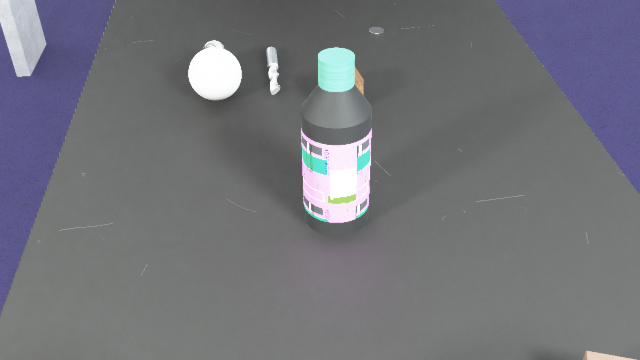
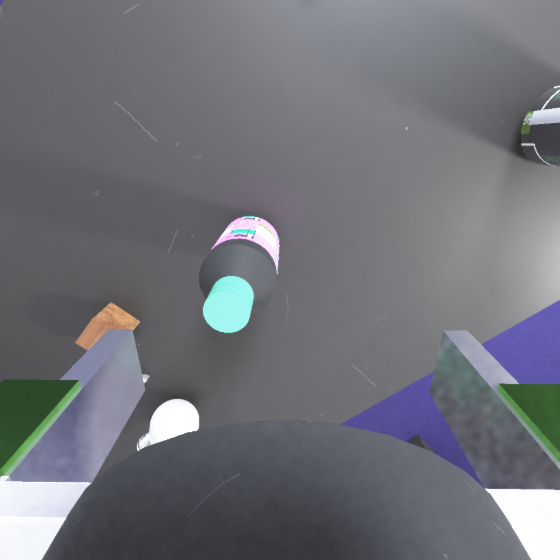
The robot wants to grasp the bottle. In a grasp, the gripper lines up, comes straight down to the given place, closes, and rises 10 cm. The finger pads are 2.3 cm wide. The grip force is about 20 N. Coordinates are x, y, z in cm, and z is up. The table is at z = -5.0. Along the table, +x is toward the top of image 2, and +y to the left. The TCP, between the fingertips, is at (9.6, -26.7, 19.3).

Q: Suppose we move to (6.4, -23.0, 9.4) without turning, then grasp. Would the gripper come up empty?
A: No

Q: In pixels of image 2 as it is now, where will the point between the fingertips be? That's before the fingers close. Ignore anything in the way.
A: (227, 304)

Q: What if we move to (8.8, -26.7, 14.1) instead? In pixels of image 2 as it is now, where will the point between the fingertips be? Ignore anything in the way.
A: (286, 305)

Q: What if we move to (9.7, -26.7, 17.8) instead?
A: (286, 331)
